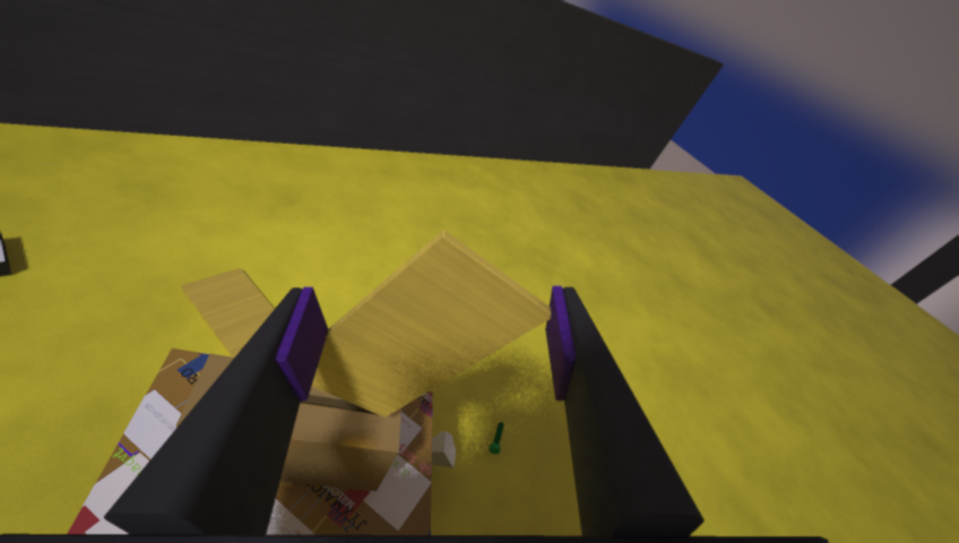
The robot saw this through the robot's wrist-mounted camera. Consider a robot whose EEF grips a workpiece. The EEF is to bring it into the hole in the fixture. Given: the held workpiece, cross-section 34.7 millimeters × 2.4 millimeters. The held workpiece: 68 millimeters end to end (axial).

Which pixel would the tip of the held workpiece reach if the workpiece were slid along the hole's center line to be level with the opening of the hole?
(329, 416)
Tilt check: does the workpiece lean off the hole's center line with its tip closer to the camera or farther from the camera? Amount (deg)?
2 degrees farther
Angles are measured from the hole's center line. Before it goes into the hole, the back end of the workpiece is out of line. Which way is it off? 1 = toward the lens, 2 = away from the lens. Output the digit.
1
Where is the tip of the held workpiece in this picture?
(337, 393)
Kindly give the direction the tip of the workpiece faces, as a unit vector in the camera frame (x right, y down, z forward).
[-0.69, 0.51, 0.51]
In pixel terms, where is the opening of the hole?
(325, 400)
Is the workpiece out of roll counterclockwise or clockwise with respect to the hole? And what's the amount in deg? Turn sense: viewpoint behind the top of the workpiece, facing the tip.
2 degrees clockwise
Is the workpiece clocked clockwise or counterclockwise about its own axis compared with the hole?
clockwise
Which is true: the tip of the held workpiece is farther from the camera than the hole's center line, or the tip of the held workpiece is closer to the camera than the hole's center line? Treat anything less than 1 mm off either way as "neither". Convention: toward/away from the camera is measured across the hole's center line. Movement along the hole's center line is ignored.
closer
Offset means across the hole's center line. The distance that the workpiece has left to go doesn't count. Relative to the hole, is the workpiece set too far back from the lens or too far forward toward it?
Too far forward toward the lens, 5.2 mm.
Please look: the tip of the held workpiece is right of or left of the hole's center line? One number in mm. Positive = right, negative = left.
2.7
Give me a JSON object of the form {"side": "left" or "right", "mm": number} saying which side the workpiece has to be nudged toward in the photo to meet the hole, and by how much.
{"side": "left", "mm": 2.7}
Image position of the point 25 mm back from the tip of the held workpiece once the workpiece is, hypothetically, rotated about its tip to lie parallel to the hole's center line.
(353, 341)
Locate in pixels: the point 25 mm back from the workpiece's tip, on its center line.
(387, 358)
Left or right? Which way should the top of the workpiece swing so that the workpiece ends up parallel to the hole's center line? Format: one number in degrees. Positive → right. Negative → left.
-23
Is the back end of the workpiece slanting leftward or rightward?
It slants rightward.
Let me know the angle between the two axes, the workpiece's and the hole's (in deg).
23
